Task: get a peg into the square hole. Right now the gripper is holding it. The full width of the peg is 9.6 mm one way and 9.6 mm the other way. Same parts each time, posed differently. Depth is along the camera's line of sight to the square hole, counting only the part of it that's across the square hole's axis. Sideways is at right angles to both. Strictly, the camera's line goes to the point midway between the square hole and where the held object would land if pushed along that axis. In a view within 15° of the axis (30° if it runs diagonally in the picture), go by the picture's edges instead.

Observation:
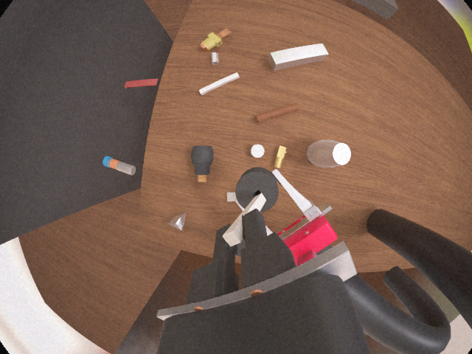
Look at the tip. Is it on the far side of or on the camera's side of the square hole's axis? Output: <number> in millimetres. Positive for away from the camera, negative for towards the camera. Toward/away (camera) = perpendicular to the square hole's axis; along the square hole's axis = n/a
-1.1
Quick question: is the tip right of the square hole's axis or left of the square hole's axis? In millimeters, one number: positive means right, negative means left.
3.1
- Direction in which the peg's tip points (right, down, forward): [0.33, -0.22, 0.92]
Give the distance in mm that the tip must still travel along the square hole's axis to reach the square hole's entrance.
Hard to tell from this far: probably 10 to 32 mm. A closer look would help.

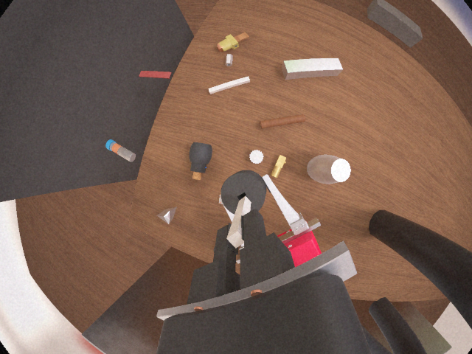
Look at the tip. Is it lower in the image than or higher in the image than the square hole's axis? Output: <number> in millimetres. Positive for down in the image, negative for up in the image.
3.5
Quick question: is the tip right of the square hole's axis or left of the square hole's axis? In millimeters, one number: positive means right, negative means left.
2.4
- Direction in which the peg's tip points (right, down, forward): [0.10, -0.18, 0.98]
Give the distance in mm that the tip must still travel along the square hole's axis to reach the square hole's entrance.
Hard to tell from this far: probably 0 to 19 mm. A closer look would help.

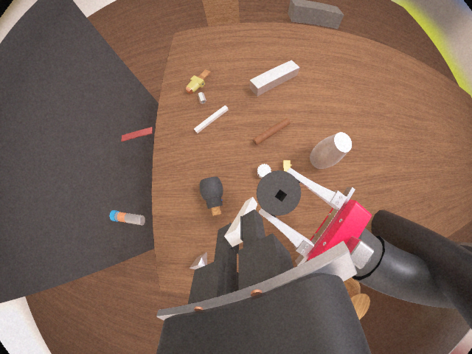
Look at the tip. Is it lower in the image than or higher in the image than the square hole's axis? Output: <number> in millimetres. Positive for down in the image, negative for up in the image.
7.6
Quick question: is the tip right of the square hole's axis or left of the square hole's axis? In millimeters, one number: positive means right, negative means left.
-32.9
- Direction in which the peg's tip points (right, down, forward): [0.20, -0.16, 0.97]
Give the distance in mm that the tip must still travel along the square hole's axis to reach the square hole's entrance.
Hard to tell when looking along the axis: probably 0 to 20 mm. A side view would settle it.

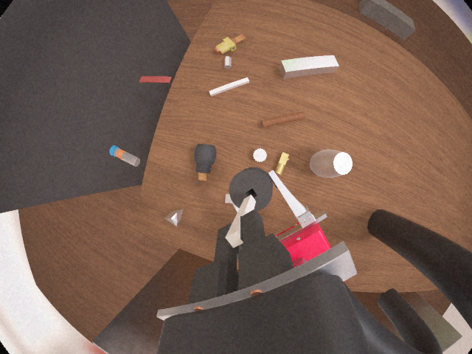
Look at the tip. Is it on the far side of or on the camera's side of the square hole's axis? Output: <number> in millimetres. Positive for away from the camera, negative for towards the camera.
4.1
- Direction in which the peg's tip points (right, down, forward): [0.17, -0.20, 0.96]
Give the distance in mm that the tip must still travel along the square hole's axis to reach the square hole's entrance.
Hard to tell from this far: probably 7 to 29 mm. A closer look would help.
